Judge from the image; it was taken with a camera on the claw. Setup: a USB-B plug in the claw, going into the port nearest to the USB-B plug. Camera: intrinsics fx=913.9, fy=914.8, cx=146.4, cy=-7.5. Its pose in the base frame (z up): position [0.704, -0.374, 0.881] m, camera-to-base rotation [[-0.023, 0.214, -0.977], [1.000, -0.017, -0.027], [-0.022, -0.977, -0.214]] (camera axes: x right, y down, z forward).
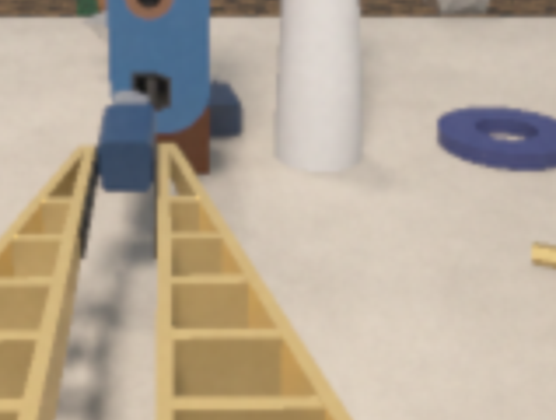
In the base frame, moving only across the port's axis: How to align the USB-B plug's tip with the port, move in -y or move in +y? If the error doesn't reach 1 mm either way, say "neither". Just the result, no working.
+y
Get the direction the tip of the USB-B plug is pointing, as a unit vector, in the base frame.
[-1.00, 0.00, 0.00]
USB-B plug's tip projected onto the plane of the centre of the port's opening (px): [133, 91]
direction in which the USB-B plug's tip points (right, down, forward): [0.02, -0.21, 0.98]
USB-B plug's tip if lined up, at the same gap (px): [150, 110]
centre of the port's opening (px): [151, 92]
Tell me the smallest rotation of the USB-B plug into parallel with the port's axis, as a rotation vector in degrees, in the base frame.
[0, 0, 0]
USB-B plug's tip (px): [131, 108]
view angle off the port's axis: 19°
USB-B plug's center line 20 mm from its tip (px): [128, 142]
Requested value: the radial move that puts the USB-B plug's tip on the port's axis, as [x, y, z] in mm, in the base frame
[0.0, 4.1, -0.4]
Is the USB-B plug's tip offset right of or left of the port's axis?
left
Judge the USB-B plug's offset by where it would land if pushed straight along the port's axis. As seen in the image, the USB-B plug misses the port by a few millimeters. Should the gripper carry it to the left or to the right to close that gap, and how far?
To the right, 4.1 mm
